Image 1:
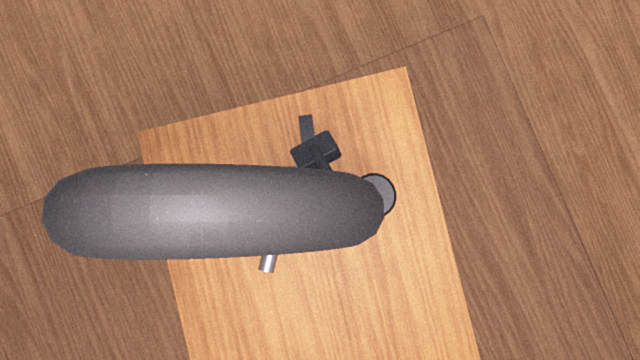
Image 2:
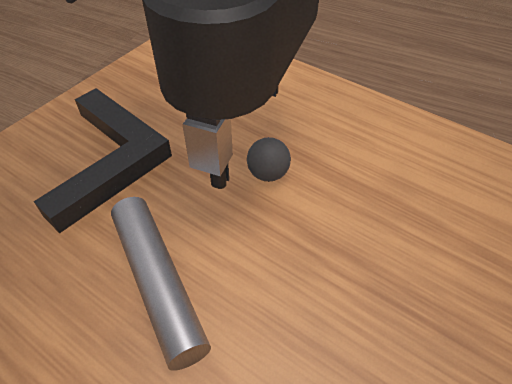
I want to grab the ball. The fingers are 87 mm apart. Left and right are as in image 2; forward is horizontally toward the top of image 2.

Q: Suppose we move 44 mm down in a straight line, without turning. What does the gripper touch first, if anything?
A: The table
